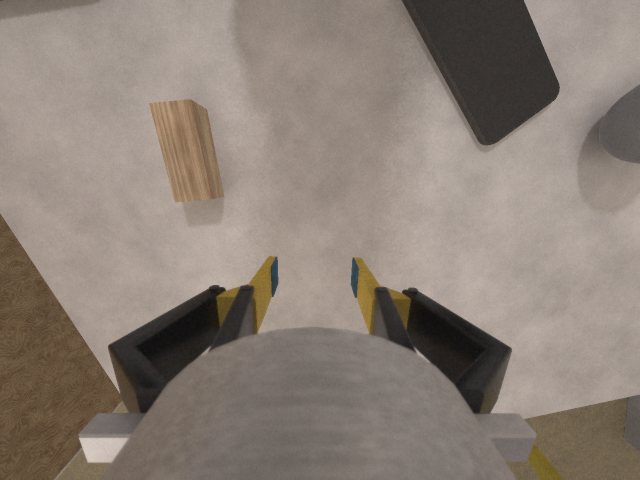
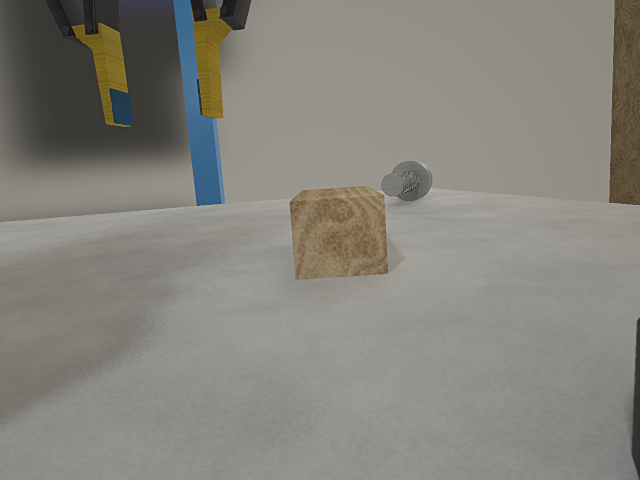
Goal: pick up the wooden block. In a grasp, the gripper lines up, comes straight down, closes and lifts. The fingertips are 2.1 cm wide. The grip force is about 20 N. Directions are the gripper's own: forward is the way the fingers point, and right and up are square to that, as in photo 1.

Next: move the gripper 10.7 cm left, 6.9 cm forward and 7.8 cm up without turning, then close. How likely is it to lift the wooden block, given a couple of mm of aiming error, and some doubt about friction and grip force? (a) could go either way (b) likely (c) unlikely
b

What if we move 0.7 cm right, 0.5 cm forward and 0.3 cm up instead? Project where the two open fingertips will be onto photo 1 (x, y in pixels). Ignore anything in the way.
(288, 263) and (360, 264)

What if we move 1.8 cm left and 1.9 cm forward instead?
(259, 260) and (325, 261)

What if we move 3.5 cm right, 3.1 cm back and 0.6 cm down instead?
(329, 301) and (416, 302)
